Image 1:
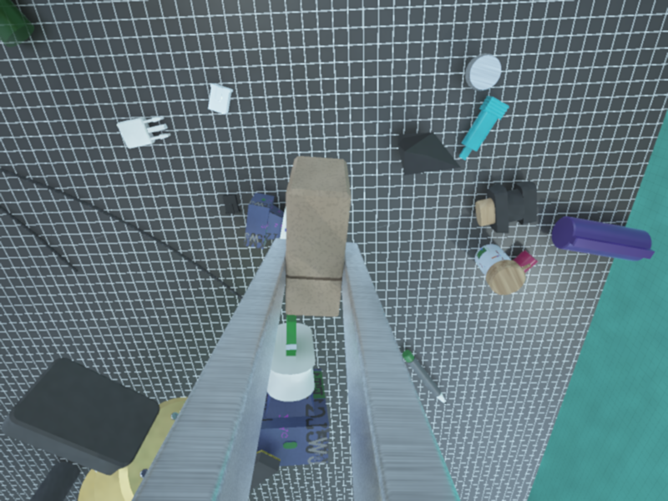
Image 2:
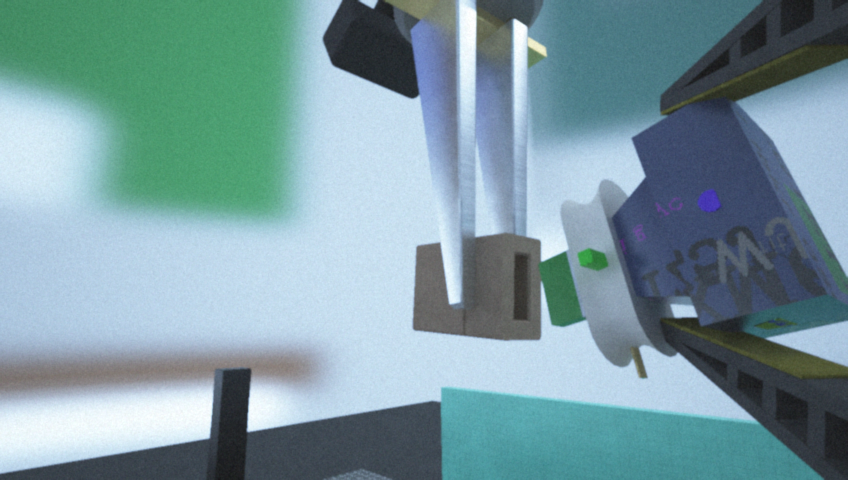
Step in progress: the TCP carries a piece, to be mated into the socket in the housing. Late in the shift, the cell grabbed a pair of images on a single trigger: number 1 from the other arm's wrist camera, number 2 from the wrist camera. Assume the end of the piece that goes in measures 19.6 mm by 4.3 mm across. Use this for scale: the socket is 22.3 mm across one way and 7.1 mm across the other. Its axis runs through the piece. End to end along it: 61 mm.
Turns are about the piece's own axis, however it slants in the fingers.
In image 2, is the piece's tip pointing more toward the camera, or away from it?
Away

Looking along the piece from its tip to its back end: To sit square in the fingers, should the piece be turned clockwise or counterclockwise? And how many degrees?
15.6 deg clockwise

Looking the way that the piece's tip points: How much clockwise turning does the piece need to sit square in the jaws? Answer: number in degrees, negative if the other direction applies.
-15.6

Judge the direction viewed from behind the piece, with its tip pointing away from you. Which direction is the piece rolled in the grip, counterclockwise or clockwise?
Clockwise
